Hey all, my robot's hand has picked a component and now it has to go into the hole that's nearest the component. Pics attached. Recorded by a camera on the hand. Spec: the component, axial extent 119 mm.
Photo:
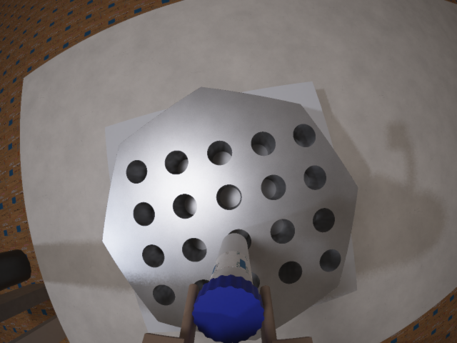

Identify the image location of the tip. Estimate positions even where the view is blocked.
[234, 245]
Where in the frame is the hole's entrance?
[238, 241]
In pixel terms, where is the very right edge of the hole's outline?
[251, 241]
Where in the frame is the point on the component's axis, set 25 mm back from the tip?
[233, 253]
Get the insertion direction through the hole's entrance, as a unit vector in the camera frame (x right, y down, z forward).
[0.03, 0.11, 0.99]
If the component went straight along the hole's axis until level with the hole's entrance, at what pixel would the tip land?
[234, 243]
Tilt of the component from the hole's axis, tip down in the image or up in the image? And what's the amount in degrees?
2° up
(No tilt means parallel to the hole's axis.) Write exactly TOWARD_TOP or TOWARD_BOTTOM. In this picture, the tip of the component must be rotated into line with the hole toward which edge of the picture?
TOWARD_BOTTOM
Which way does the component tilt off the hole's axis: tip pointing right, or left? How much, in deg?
1° right
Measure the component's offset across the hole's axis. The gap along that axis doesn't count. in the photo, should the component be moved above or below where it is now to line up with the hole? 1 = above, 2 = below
1
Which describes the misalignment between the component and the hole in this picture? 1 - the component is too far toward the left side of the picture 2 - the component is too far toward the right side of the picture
1
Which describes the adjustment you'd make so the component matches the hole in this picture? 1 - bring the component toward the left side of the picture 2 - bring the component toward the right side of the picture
2
